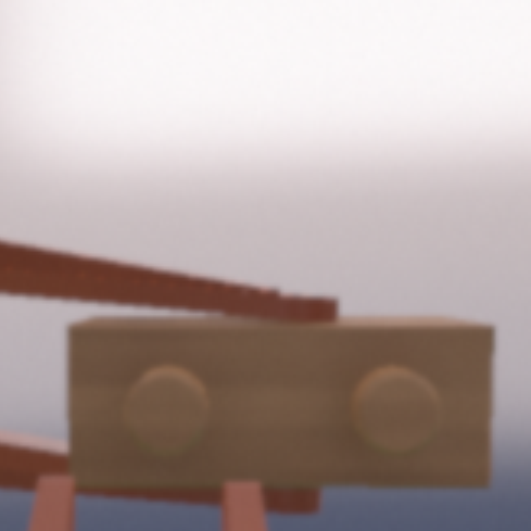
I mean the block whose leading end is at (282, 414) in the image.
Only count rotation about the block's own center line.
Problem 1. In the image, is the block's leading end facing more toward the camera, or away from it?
Toward
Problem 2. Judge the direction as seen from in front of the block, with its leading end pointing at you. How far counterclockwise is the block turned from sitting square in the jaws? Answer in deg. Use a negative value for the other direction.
4
